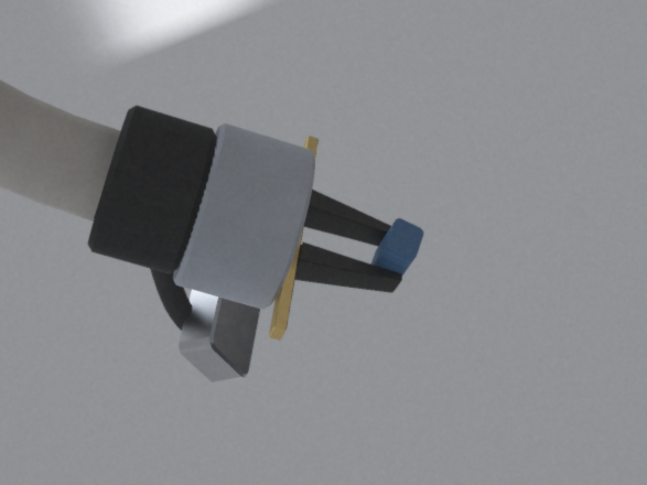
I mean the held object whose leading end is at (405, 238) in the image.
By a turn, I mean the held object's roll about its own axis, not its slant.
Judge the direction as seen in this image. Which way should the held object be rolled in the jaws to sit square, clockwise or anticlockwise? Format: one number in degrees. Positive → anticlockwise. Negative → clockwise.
11
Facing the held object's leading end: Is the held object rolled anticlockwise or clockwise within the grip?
clockwise
